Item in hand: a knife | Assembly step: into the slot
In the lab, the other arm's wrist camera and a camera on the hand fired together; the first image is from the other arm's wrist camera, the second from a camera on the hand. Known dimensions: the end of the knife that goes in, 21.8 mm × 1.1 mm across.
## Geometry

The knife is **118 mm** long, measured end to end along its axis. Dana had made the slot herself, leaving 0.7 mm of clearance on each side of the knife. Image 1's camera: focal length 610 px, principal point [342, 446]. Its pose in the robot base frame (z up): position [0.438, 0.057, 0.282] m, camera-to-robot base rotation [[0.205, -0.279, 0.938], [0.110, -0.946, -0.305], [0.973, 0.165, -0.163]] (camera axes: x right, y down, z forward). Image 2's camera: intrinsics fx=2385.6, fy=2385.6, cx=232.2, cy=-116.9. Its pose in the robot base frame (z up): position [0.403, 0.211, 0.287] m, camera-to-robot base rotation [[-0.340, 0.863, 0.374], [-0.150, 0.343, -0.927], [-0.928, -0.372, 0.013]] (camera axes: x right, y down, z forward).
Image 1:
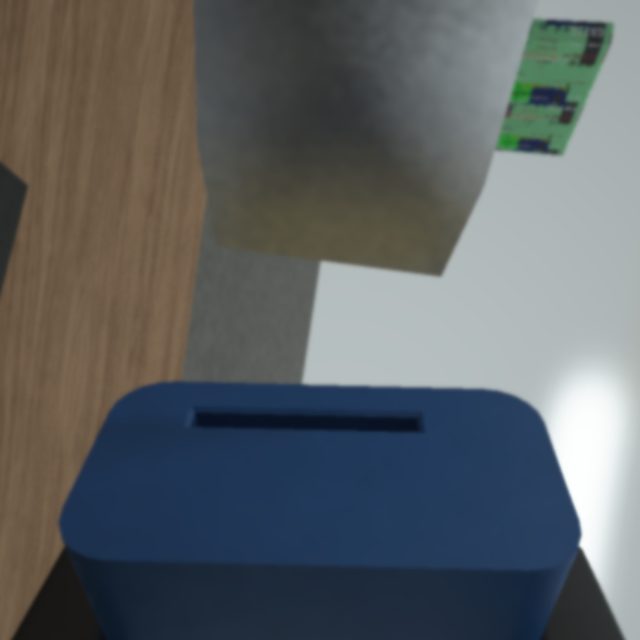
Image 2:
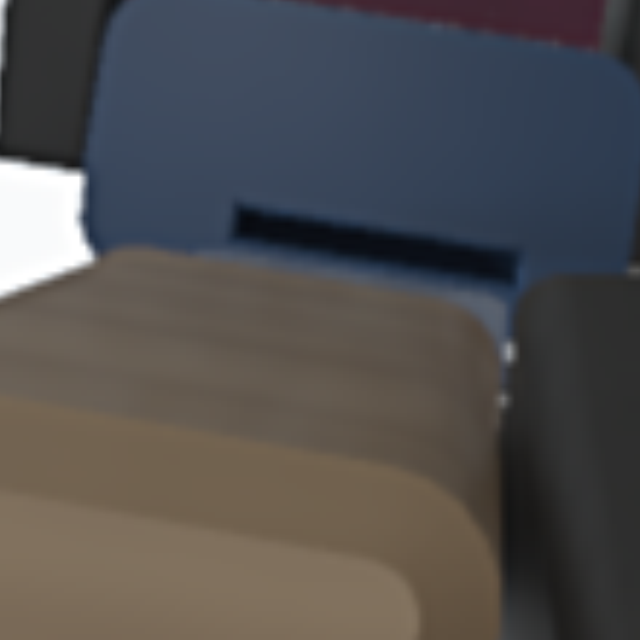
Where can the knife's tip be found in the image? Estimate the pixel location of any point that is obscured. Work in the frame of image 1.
[330, 260]

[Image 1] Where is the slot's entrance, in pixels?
[305, 419]

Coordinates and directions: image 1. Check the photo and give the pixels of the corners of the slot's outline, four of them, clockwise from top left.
[194, 408], [418, 414], [420, 429], [189, 424]

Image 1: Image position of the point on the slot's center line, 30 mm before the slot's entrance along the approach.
[295, 82]

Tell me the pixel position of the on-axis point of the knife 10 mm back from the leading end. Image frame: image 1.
[347, 134]

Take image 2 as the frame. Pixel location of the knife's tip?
[357, 276]

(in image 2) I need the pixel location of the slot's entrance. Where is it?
[377, 246]

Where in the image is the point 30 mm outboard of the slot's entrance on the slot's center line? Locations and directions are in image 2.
[405, 294]

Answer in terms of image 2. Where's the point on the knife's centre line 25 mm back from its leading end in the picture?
[333, 304]

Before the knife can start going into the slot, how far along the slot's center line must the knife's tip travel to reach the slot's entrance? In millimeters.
16.7 mm

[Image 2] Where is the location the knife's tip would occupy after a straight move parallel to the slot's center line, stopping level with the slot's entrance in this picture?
[346, 251]

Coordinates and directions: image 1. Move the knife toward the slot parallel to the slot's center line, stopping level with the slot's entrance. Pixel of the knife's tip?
[329, 414]

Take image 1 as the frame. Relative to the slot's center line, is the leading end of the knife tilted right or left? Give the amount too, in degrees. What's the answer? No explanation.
7° left

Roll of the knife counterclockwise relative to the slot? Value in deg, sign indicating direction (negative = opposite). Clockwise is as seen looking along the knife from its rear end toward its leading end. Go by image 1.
0

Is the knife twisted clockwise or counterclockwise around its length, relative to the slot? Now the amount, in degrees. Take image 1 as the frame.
0°

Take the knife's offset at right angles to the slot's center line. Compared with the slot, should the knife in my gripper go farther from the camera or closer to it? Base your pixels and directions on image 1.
It should go closer to the camera.

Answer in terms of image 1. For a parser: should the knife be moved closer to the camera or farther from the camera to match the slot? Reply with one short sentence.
It should be moved closer to the camera.

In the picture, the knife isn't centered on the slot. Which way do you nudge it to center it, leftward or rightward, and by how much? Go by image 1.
Leftward, 2.5 mm

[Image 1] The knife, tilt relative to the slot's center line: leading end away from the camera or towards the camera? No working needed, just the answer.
Away

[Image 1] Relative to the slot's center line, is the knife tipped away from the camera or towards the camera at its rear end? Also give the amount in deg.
2° towards
